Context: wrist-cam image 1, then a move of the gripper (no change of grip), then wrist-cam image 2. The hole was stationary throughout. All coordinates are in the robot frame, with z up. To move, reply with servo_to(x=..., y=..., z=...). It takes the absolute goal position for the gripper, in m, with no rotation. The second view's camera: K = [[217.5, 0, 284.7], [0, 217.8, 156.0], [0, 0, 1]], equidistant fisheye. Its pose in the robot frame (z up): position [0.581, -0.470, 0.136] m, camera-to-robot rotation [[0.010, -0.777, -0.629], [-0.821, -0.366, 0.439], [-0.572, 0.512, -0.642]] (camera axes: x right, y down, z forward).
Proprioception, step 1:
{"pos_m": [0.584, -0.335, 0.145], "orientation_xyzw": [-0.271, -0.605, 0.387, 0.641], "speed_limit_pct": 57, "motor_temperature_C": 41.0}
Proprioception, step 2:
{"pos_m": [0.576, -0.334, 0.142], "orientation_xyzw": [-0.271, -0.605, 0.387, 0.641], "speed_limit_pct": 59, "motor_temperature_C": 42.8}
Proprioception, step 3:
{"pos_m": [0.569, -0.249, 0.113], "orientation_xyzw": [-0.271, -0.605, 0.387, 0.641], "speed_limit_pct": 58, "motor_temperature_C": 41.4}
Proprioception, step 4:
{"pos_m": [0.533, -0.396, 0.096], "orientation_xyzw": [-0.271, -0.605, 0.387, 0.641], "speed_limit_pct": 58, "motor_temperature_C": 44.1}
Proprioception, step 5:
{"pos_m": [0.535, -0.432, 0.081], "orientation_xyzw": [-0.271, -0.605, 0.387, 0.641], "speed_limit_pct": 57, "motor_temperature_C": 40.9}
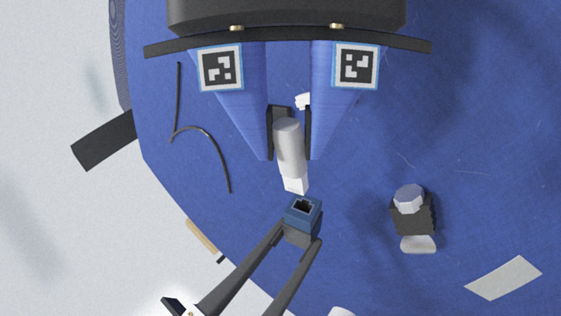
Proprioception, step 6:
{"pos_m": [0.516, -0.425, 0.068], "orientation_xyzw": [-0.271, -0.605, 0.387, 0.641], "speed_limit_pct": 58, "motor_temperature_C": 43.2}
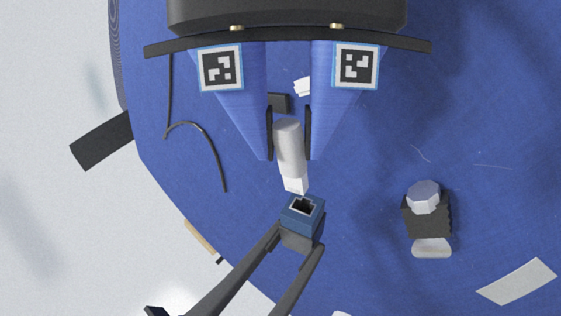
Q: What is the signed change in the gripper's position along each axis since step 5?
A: [-0.019, 0.007, -0.013]
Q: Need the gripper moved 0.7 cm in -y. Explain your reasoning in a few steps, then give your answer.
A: Now at [0.516, -0.425, 0.068]
Move by [0.000, -0.007, 0.000]
x: 0.516 + 0.000 = 0.516
y: -0.425 - 0.007 = -0.432
z: 0.068 + 0.000 = 0.068
Answer: servo_to(x=0.516, y=-0.432, z=0.068)
